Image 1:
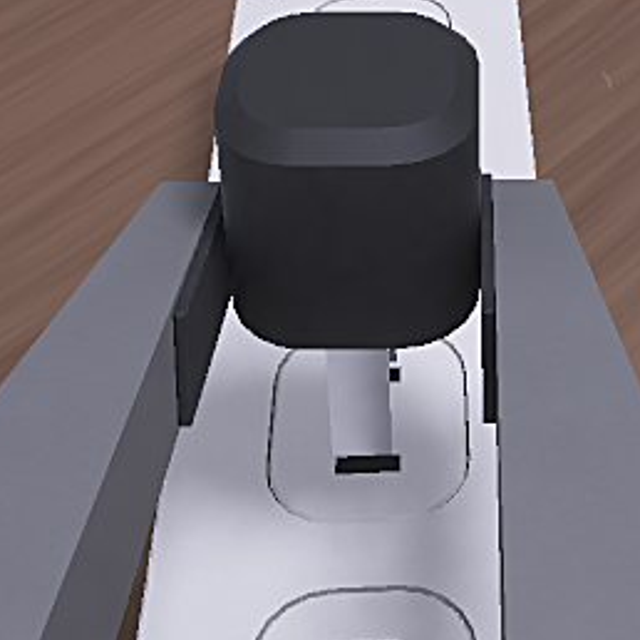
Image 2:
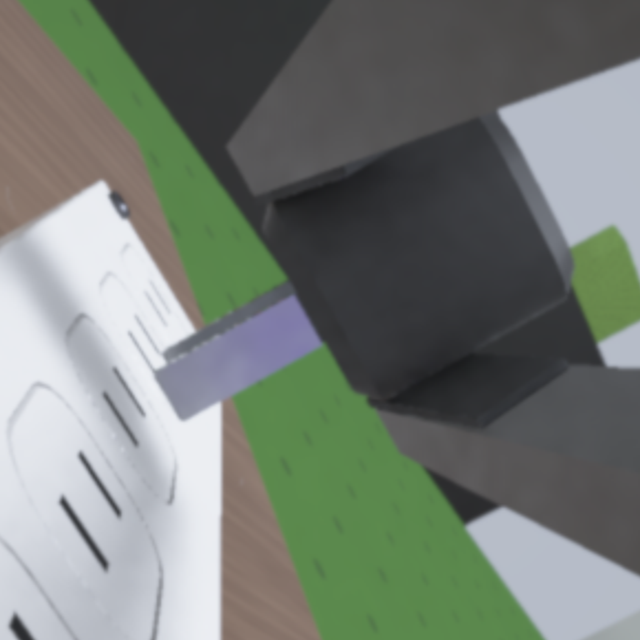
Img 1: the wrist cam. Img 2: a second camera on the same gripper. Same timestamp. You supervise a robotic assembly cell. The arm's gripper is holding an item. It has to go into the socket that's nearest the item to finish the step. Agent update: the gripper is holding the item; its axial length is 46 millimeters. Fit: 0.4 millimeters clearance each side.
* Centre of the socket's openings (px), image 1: [369, 418]
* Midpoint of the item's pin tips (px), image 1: [366, 404]
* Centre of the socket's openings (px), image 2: [125, 405]
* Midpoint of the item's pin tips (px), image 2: [170, 385]
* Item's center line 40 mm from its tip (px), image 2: [478, 213]
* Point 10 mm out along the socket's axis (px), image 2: [199, 362]
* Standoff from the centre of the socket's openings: 6.2 mm
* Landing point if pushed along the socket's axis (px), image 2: [122, 412]
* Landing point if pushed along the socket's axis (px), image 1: [368, 443]

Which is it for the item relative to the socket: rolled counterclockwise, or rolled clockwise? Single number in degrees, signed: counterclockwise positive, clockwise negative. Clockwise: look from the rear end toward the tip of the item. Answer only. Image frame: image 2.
-2

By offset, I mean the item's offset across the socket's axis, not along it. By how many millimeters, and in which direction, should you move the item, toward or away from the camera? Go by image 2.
3.5 mm away from the camera

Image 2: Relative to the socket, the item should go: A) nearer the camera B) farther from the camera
B

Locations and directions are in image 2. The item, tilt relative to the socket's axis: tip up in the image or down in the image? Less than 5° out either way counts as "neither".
neither

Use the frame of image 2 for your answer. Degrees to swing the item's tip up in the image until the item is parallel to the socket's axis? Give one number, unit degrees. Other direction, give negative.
-1

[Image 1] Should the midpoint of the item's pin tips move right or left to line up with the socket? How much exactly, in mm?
Right, 0.2 mm

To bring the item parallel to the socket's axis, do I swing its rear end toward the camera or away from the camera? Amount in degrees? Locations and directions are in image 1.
0°
